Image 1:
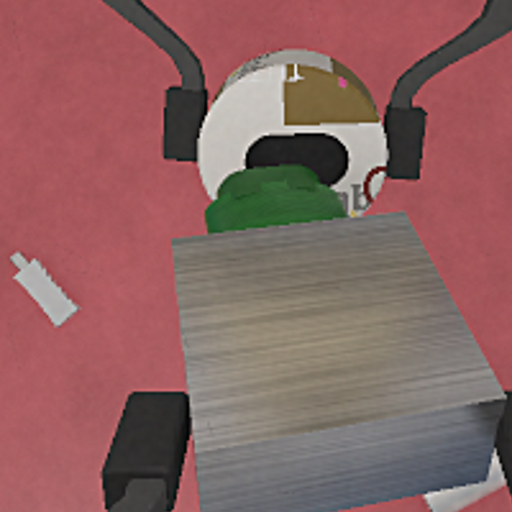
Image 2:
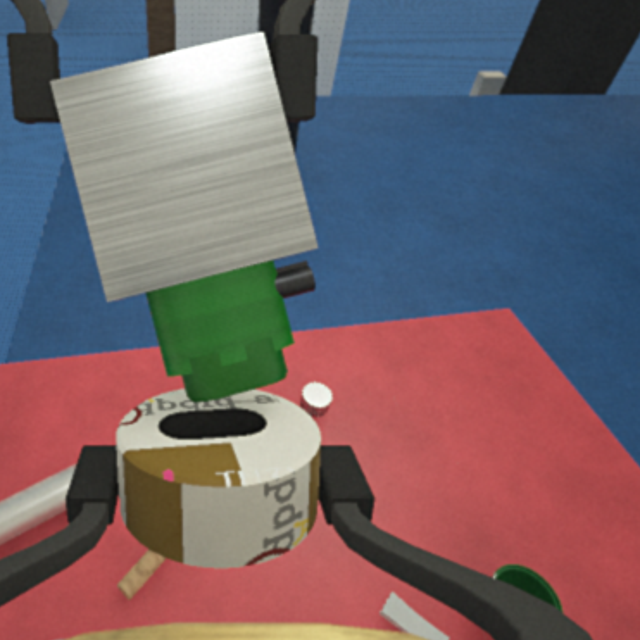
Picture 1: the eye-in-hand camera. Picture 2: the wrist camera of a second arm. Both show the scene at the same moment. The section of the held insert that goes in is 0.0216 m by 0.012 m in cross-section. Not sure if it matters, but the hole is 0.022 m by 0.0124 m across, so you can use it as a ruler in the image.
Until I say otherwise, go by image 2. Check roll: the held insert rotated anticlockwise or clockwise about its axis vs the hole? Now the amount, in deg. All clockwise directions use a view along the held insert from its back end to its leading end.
clockwise, 2 degrees
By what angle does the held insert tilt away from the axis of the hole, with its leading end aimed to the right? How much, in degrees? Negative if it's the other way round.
+14
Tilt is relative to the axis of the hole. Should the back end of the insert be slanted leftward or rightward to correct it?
It should be slanted rightward.
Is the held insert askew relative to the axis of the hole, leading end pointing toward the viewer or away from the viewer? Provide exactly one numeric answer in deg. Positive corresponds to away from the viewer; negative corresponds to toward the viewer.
-12
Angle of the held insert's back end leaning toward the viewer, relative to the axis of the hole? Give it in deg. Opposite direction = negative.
-12
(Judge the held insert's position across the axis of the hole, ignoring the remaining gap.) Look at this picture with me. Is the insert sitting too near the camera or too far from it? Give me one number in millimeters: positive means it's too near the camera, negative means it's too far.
-5 mm
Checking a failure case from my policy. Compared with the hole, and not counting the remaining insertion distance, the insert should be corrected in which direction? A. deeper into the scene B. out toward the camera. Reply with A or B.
B
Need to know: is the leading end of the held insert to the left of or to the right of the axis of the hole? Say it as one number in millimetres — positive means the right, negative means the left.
+5
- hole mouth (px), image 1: [296, 161]
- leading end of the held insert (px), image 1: [267, 190]
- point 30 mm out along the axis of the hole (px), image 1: [294, 220]
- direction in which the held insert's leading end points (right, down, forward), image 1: [-0.23, -0.52, 0.82]
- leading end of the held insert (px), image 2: [238, 387]
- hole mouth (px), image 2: [212, 423]
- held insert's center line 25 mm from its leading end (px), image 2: [208, 270]
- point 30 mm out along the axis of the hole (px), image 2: [211, 275]
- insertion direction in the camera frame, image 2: [0.01, 0.98, 0.22]
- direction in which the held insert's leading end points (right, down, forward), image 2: [0.25, 0.97, 0.01]
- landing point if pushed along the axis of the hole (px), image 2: [238, 412]
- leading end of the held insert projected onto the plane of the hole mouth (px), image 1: [269, 180]
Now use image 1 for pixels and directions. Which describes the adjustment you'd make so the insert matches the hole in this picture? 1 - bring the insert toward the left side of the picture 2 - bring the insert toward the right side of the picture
2
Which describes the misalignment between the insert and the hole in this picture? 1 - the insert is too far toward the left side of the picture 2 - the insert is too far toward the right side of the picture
1
